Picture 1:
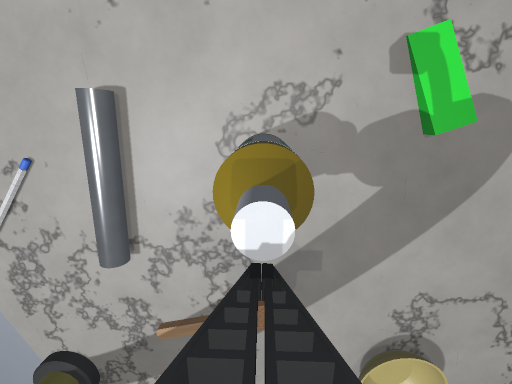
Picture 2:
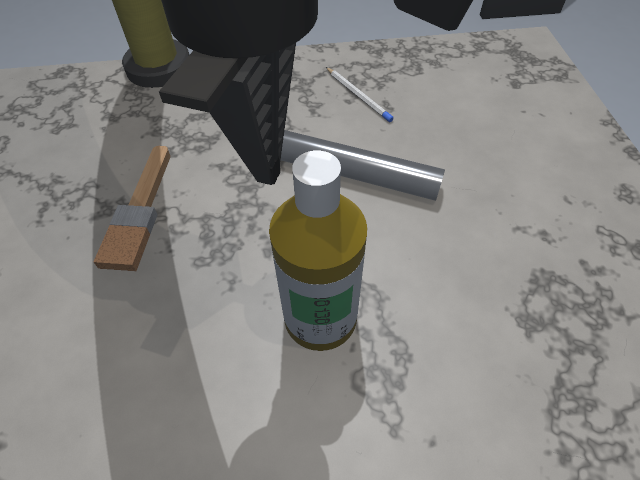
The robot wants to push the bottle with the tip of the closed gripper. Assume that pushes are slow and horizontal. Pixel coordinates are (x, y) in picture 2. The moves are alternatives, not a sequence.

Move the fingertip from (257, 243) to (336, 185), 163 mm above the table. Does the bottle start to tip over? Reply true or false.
true

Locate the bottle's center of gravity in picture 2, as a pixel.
(319, 271)

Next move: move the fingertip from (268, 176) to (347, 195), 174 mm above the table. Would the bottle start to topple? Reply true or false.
true
